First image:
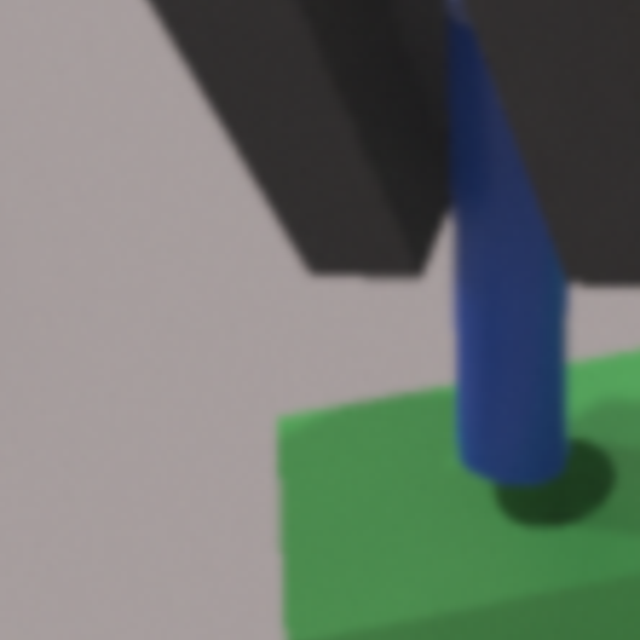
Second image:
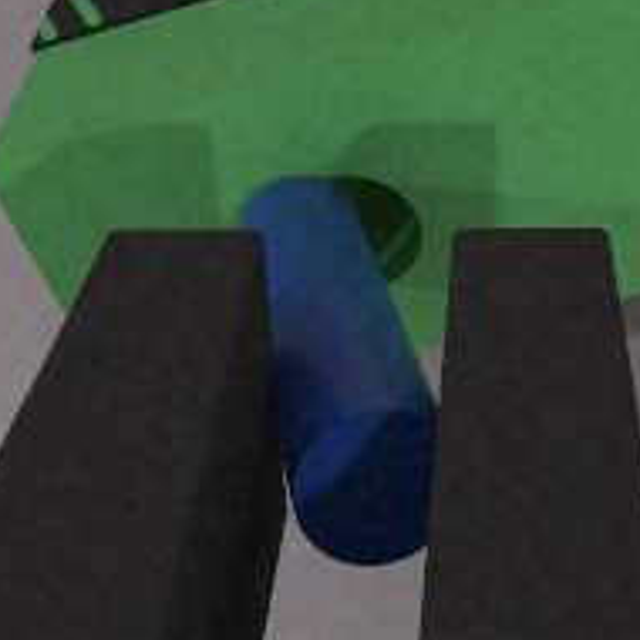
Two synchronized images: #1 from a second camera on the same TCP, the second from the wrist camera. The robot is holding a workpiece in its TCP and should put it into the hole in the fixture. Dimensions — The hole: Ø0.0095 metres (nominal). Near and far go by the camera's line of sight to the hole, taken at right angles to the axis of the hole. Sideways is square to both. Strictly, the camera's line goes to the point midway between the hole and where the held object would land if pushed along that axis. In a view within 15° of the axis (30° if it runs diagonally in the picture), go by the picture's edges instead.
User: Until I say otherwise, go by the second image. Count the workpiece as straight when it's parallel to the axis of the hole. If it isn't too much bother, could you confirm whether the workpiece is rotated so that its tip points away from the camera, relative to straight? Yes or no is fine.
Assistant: Yes
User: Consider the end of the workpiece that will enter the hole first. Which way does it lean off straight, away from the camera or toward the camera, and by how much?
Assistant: Away from the camera, 18.3°
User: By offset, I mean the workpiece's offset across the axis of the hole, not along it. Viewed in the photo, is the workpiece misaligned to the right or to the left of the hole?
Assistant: Left
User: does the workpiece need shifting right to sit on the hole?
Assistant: yes
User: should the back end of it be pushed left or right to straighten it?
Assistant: left
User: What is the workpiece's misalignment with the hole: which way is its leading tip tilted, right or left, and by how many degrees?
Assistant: Left, 10.3 degrees
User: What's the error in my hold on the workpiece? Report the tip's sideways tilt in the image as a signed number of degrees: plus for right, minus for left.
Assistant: -10.3°
